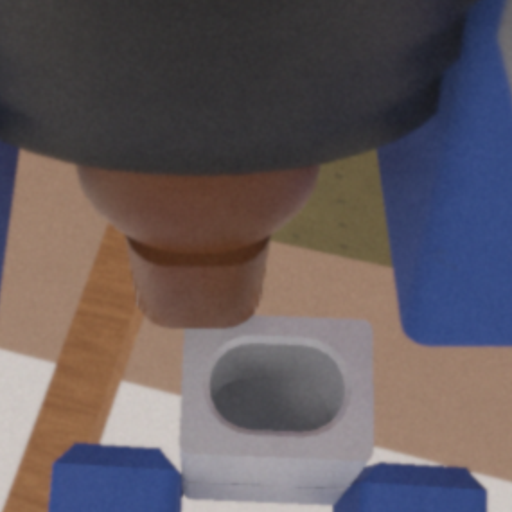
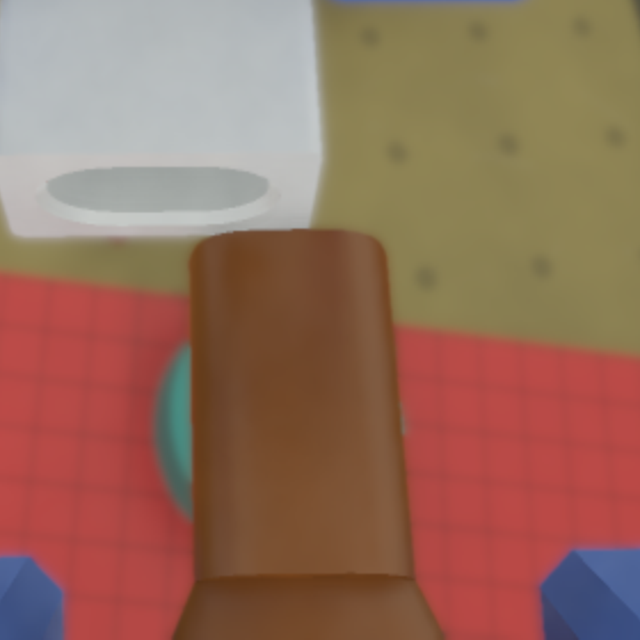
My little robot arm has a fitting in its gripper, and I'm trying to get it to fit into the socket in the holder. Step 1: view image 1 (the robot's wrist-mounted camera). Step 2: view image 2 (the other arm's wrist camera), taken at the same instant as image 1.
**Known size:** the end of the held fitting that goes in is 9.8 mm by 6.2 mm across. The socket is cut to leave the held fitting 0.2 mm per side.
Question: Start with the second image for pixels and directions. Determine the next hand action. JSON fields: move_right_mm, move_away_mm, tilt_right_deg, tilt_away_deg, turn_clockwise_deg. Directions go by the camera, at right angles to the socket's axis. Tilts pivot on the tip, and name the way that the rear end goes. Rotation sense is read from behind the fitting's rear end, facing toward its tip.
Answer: {"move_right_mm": -6.0, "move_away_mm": -7.2, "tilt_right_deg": 0, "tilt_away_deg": 0, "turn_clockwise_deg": 2}

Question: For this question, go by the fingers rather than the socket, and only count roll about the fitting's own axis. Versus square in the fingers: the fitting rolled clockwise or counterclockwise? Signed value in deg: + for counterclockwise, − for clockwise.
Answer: 0
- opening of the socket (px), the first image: (277, 385)
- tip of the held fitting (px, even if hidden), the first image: (198, 291)
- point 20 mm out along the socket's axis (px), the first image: (298, 306)
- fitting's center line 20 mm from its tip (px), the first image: (198, 191)
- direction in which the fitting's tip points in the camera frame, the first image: [0.00, 0.37, 0.93]
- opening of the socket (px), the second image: (157, 197)
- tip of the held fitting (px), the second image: (287, 249)
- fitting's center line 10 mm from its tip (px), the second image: (298, 466)
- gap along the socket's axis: 0 mm
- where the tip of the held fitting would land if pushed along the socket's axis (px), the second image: (286, 246)
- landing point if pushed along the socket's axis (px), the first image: (198, 292)

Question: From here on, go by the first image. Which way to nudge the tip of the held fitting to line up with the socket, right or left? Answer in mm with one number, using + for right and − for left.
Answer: 7

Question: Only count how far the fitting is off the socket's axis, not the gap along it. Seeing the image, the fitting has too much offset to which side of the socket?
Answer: The left
